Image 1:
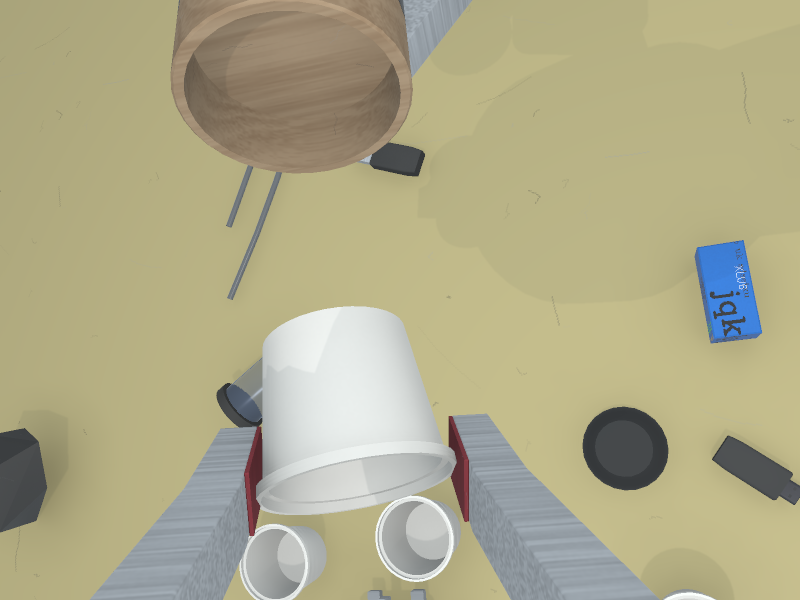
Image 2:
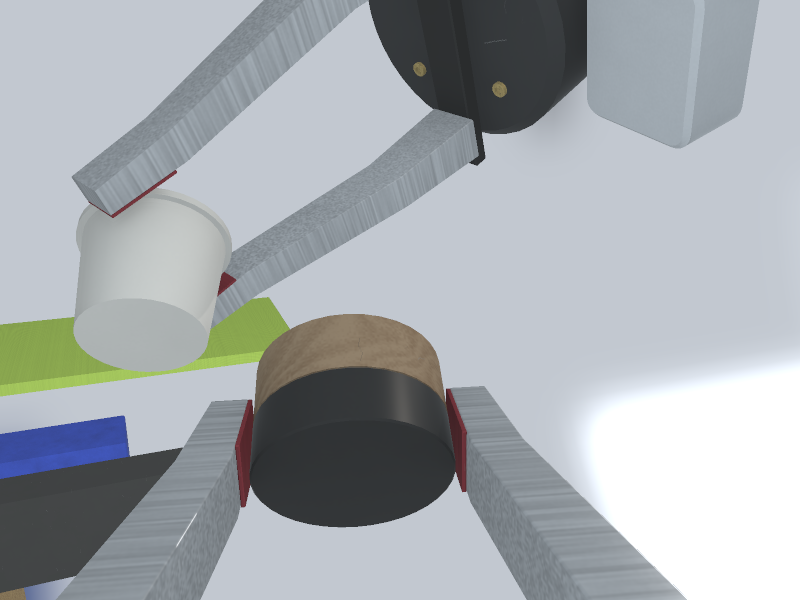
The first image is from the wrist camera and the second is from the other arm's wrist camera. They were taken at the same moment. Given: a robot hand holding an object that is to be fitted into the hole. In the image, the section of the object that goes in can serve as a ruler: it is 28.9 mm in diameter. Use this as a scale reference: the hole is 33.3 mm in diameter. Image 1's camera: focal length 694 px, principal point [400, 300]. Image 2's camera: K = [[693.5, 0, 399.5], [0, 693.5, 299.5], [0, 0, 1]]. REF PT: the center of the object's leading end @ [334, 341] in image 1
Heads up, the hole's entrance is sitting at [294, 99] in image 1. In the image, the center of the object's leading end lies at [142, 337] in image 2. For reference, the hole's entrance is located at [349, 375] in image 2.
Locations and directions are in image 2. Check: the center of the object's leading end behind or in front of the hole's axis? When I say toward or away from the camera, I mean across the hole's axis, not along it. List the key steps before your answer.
Image 2: leading end at [142, 337], hole at [349, 375]
Image 1: leading end at [334, 341], hole at [294, 99]
Let g be the gap along the axis, d the offset away from image 2's camera, and s the offset to the right in image 2
s ≈ -44.2 mm
In image 2 it looks 11.1 mm out along the axis: 0.78 g - 0.61 d - 0.12 s = 11.1
In image 1 it looks 46.8 mm out along the axis: 0.72 g + 0.35 d - 0.6 s = 46.8
Solving: g = 20.2 mm, d = 16.4 mm
Answer: behind
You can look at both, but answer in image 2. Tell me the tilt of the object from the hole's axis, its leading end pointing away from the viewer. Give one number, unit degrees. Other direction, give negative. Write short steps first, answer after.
Leading end at [142, 337]
20 mm back along its center line: [152, 270]
If it were straight, that would be at [156, 277]
The difference has a component of 6.6 px toward the viewer
At about 2.94 px/mm, that's 6.6 / 2.94 = 2.2 mm
Its tail end leans asin(2.2 / 20) = 6° that way, so its leading end points away from the viewer
Answer: 6
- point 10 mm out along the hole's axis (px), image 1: [294, 149]
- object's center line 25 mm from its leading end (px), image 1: [354, 461]
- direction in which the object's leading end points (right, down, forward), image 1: [-0.19, -0.86, 0.46]
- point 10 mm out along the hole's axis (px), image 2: [347, 338]
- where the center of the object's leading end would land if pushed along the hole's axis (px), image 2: [125, 410]
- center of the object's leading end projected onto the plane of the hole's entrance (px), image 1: [332, 256]
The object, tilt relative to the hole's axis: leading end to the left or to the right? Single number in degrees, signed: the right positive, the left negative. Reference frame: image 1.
-7
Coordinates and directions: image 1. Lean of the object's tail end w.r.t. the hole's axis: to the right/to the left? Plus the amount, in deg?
right, 7°
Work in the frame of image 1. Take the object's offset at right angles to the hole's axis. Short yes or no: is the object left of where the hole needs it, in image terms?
No
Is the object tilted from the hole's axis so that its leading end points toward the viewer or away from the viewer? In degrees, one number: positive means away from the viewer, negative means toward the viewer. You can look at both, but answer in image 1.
1
